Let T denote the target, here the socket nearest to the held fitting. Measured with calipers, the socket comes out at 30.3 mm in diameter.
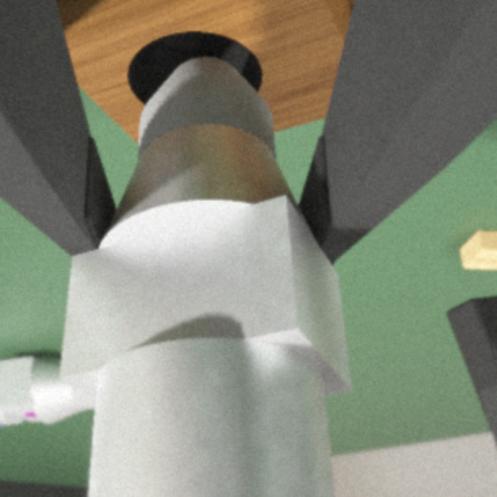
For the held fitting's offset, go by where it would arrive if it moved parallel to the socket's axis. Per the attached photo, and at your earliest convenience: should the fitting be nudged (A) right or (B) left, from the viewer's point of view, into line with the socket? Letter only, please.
B
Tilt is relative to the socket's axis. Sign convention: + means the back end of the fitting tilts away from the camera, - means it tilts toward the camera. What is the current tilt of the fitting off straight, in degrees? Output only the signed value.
-7
